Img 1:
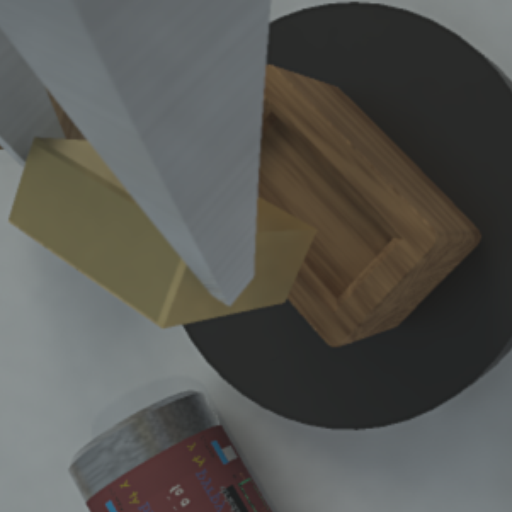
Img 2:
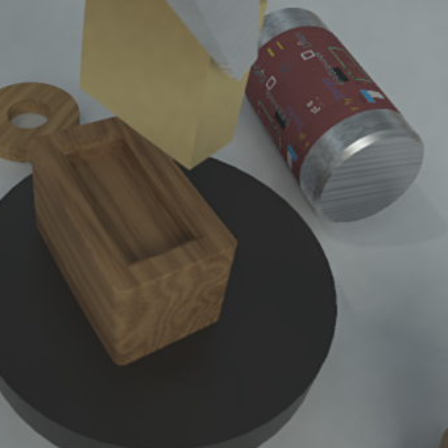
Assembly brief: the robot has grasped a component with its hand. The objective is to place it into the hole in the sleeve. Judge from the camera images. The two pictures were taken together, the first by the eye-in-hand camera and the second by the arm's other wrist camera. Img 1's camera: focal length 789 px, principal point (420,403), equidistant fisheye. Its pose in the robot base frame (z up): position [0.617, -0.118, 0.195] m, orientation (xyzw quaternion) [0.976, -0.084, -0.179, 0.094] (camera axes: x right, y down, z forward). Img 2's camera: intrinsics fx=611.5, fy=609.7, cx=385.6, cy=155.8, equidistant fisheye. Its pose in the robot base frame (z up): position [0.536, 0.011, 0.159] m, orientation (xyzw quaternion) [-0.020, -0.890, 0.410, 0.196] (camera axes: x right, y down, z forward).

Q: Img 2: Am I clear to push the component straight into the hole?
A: Not yet. Roll the component 17° clockwise, as seen from its back end. Move the component 4.6 mm to the left and 2.5 mm toward the viewer. Then guide it straight in.
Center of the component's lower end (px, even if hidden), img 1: (226,221)
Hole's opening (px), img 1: (298,202)
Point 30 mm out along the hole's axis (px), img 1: (216,200)
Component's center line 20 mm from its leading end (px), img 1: (158,223)
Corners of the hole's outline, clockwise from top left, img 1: (266,110), (389,238), (333,299), (217,171)
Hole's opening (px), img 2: (126,189)
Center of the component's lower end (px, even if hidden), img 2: (152,116)
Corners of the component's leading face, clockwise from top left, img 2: (83,90), (123,71), (227,143), (188,169)
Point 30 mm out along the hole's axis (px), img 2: (135,89)
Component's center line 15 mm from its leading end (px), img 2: (160,60)
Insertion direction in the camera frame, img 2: [-0.33, 0.74, 0.59]
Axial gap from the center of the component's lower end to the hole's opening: 21.5 mm
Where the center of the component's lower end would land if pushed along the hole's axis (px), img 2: (145,183)
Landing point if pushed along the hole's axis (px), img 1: (283,220)
